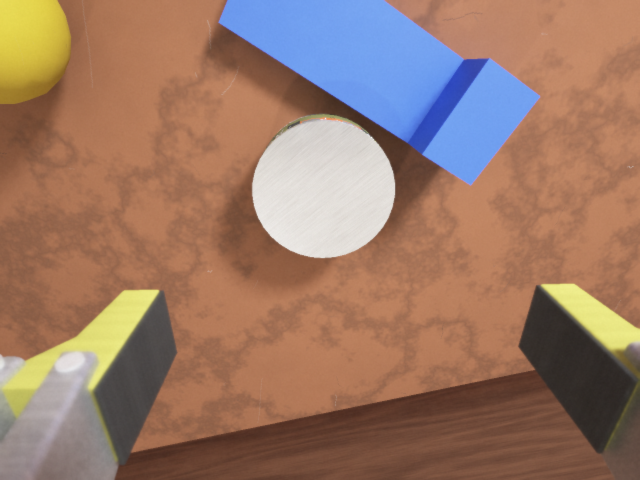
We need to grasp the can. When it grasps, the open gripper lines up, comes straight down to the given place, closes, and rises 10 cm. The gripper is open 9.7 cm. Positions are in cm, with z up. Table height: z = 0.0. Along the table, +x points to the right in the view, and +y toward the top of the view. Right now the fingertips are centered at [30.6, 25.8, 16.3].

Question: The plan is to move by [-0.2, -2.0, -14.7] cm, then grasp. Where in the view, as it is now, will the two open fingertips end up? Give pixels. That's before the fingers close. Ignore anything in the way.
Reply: [249, 205] and [397, 203]

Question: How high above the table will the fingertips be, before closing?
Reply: 1.6 cm

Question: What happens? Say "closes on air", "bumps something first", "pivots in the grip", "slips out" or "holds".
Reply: holds

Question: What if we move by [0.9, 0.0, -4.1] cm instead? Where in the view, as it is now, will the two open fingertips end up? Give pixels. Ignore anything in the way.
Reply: [234, 252] and [493, 249]

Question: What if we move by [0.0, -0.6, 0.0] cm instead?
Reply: [175, 341] and [520, 335]

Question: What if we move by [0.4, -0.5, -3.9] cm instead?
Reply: [221, 265] and [479, 262]

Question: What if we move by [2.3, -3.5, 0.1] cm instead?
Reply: [264, 413] and [572, 407]

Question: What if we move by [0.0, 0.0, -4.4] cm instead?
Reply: [211, 248] and [465, 245]
